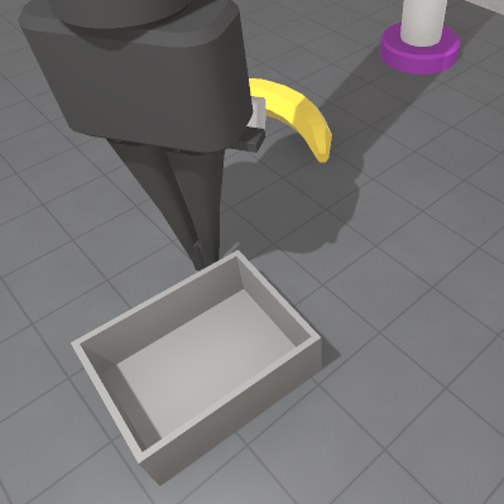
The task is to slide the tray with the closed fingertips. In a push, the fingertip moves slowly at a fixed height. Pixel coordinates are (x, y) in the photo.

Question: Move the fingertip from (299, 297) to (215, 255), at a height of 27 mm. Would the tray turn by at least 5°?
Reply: Yes.
